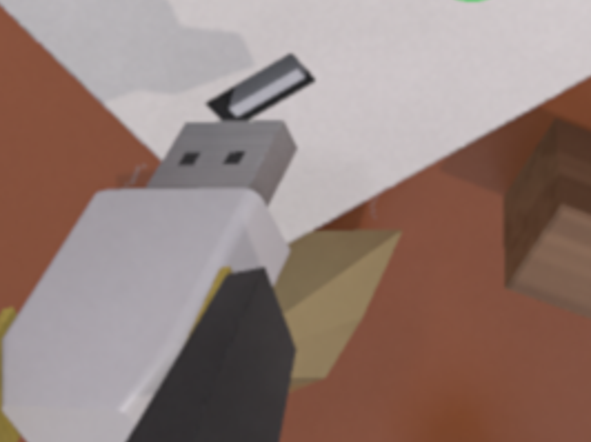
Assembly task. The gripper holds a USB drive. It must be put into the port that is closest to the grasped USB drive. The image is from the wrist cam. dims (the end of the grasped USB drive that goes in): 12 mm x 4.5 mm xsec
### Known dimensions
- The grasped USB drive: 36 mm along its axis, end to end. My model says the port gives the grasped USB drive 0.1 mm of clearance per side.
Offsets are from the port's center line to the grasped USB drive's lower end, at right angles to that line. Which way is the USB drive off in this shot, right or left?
It's off to the left.
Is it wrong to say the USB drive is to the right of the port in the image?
Yes
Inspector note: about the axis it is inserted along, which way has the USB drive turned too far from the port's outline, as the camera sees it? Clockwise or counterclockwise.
clockwise
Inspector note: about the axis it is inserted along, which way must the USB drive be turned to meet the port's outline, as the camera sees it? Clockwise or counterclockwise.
counterclockwise
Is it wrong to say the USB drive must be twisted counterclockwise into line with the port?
No
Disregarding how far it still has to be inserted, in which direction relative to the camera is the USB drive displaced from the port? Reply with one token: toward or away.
toward
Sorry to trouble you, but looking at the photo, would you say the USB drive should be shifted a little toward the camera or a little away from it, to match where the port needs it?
away
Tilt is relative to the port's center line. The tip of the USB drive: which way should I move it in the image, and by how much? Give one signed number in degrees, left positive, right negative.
12.4°
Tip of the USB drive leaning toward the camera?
Yes
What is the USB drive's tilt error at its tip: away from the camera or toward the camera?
The tip is off by 13.7° toward the camera.
